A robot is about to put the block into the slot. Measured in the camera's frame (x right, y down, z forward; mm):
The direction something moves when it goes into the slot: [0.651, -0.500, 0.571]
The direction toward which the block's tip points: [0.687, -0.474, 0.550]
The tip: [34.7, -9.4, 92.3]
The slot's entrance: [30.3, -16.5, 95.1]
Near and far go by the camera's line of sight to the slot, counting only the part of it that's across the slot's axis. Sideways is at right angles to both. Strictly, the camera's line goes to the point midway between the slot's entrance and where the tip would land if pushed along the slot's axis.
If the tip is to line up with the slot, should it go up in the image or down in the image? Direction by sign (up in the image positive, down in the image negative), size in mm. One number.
8.5

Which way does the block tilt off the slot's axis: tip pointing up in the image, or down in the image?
Down

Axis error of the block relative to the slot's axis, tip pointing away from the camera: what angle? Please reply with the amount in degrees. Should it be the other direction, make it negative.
-1
